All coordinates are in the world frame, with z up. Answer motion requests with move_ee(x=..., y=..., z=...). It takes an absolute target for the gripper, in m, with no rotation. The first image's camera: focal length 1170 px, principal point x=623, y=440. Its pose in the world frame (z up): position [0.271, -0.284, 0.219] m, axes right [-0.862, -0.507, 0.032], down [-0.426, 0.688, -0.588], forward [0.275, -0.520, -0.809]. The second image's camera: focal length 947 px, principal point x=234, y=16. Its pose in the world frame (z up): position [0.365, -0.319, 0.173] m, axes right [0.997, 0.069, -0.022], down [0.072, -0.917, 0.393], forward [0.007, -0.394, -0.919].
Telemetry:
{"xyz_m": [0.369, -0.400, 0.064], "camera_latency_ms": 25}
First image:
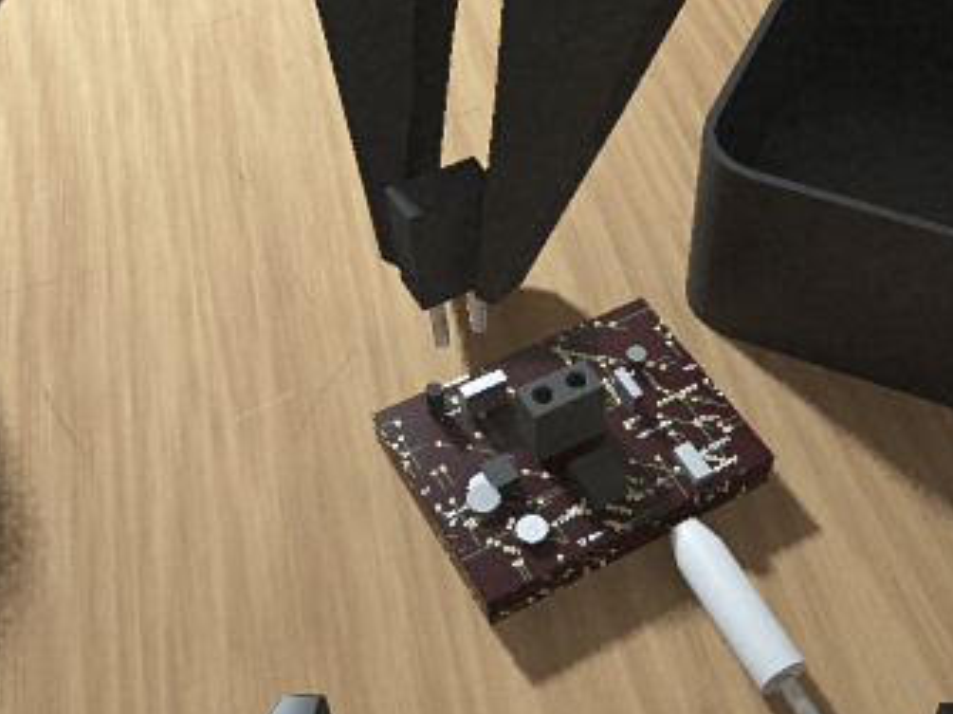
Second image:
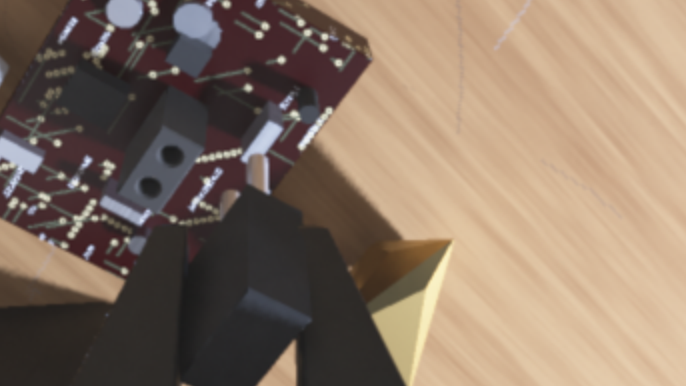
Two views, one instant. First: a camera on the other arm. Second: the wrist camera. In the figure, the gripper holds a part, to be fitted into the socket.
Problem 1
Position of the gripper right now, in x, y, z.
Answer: [0.369, -0.400, 0.064]
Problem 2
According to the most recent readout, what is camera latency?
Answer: 25 ms
